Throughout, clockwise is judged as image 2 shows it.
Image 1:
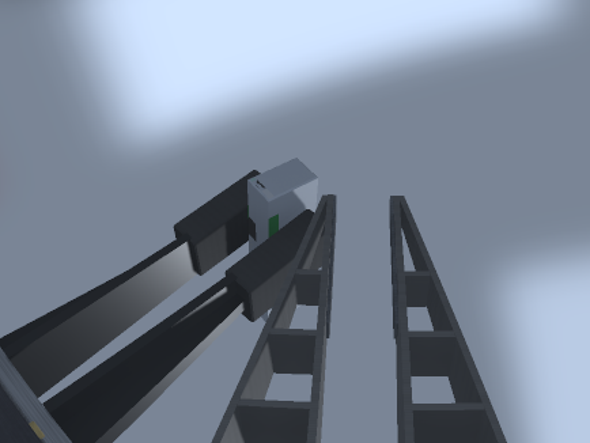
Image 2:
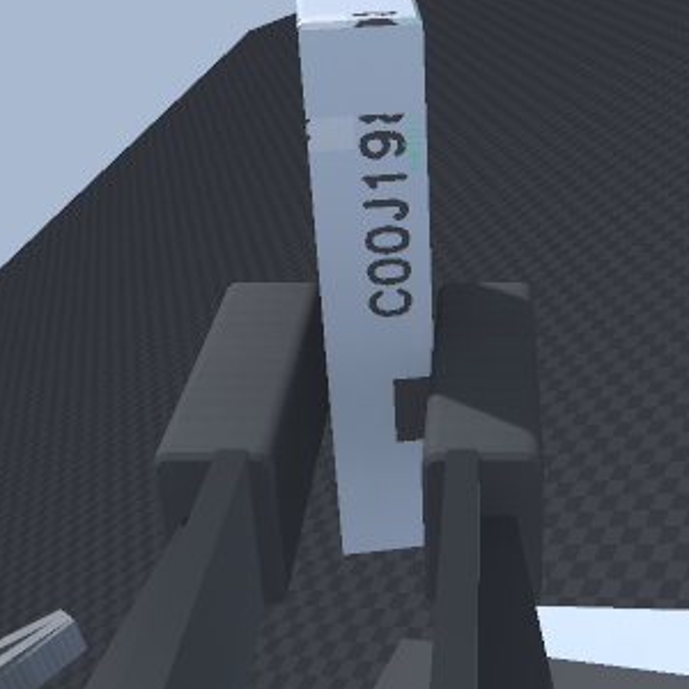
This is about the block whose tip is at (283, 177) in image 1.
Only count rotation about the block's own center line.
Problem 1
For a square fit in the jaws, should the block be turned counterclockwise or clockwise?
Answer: clockwise

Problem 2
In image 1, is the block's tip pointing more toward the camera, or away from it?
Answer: toward

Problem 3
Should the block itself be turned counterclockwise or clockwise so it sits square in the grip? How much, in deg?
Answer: 9.0 deg clockwise
